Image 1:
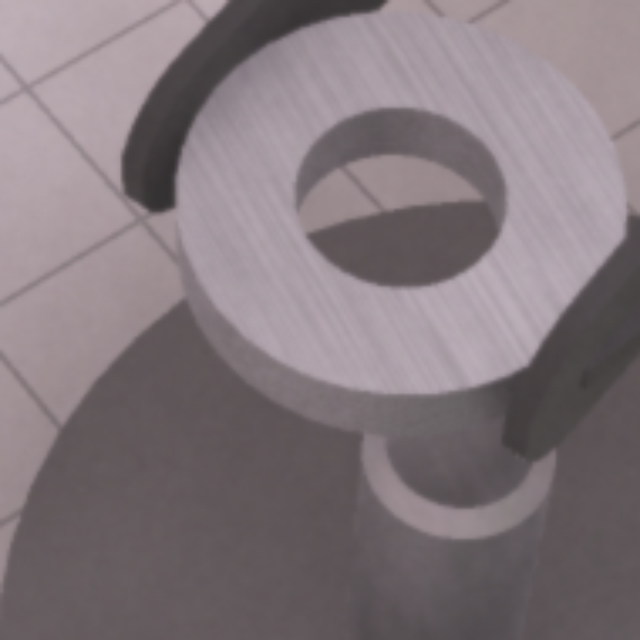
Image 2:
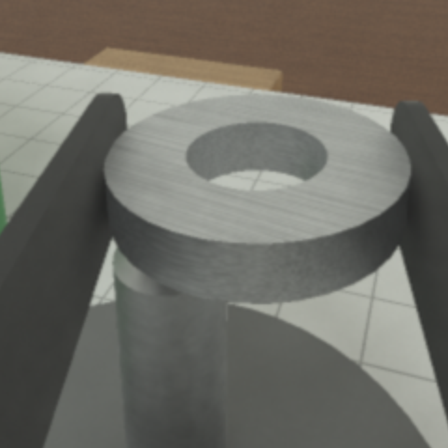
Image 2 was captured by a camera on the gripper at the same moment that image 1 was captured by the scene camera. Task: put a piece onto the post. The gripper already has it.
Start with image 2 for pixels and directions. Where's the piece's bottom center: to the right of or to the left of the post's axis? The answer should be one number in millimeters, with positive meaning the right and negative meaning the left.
12
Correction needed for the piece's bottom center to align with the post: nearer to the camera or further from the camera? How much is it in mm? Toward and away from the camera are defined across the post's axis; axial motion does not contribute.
Further, 8 mm
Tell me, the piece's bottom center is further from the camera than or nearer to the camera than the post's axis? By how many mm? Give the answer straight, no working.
Nearer, 8 mm
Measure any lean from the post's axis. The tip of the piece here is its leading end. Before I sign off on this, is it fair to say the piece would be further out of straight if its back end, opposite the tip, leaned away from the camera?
Yes
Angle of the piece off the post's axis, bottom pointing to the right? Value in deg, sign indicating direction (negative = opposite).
1
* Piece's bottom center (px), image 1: [395, 242]
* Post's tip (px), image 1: [460, 442]
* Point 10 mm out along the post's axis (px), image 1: [468, 384]
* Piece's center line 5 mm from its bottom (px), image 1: [399, 213]
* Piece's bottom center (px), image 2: [256, 205]
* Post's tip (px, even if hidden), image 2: [170, 244]
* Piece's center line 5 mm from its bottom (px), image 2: [256, 171]
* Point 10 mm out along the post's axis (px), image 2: [168, 188]
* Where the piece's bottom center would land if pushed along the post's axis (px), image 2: [254, 278]
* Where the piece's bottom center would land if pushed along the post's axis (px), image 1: [388, 316]
